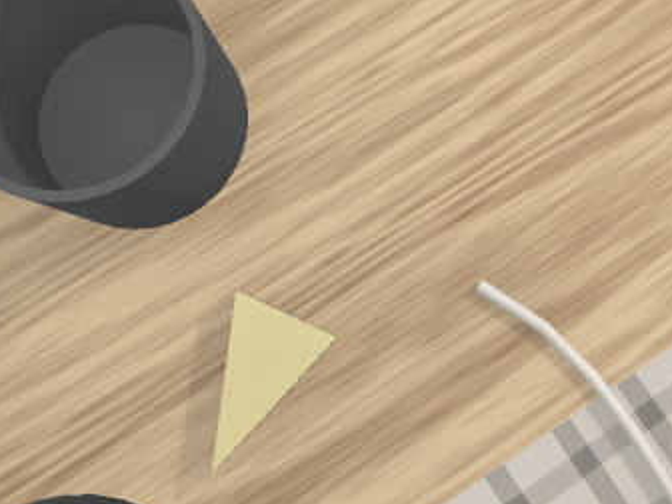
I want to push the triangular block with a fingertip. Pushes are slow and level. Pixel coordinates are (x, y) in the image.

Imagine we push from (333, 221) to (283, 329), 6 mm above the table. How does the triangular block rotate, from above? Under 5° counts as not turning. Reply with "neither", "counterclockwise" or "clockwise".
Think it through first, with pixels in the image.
In the image, it goes mostly down.
The center of mass is at (264, 365).
The push's line passes through the center of mass.
Pushing down, through the center of mass, slides it with almost no turn.
Answer: neither
